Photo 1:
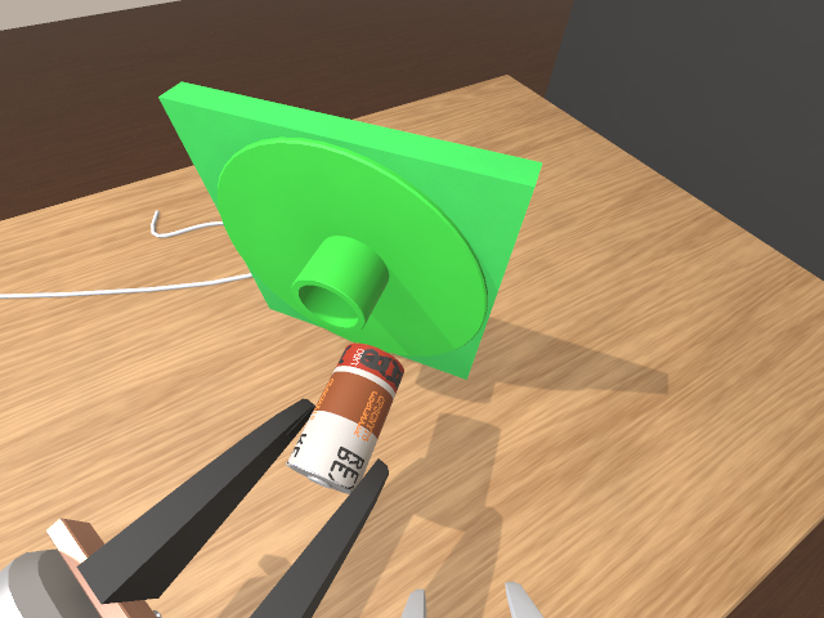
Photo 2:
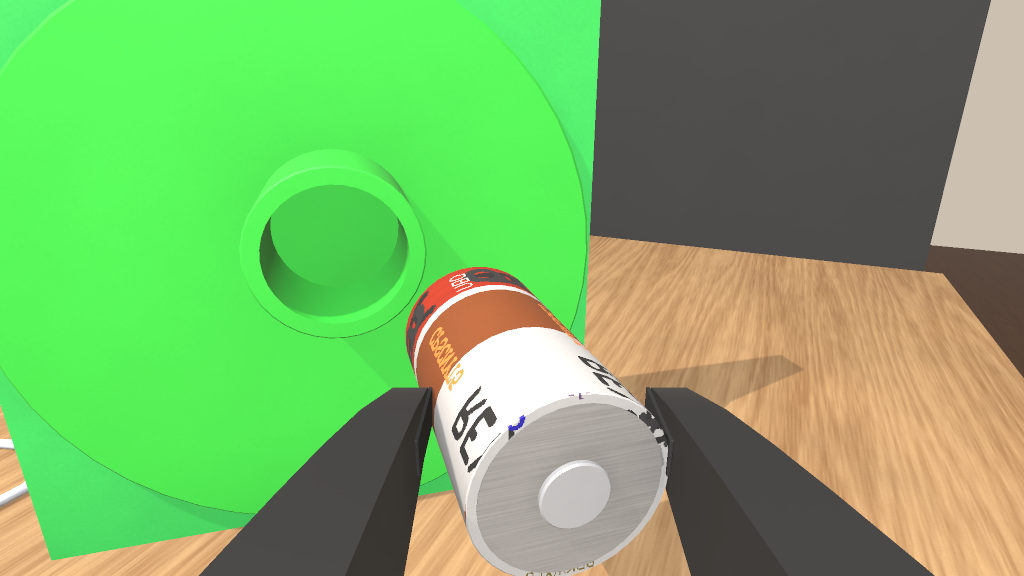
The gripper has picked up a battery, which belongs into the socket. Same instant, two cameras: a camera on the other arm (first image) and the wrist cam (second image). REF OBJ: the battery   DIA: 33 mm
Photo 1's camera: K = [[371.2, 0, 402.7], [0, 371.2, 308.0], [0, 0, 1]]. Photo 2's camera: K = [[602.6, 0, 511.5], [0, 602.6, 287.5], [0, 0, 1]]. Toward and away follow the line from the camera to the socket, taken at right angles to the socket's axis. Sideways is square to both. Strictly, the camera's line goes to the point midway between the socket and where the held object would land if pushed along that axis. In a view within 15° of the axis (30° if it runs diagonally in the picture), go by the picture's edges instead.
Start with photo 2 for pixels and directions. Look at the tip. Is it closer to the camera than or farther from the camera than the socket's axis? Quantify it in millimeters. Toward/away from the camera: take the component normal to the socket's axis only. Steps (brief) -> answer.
Photo 2: tip at (474, 331), socket at (336, 256)
Photo 1: tip at (374, 360), socket at (327, 307)
Let g be the gap along the axis, d the offset away from photo 2's camera, and s the offset to the right in photo 2
s ≈ 24.9 mm
In photo 2 it looks 18.4 mm out along the axis: 0.28 g + 0.91 d - 0.29 s = 18.4
In photo 1 it looks 11.1 mm out along the axis: 0.9 g + 0.34 d - 0.28 s = 11.1
Solving: g = 10.7 mm, d = 24.9 mm
Final answer: 24.9 mm farther

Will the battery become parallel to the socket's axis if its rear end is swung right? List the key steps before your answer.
Tip at (474, 331)
50 mm back along its center line: (547, 450)
If it were straight, that would be at (538, 451)
The difference has a component of 8.7 px right
At about 6.01 px/mm, that's 8.7 / 6.01 = 1.4 mm
Its rear end leans asin(1.4 / 50) = 2° that way, so its tip points left
Final answer: No
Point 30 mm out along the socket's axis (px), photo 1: (297, 356)
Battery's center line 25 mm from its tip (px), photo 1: (354, 404)
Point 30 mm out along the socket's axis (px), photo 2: (338, 301)
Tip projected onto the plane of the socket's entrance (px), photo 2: (465, 315)
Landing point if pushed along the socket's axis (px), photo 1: (383, 343)

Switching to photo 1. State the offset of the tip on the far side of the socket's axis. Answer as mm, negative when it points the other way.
6.6

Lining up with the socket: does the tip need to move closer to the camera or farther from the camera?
Closer
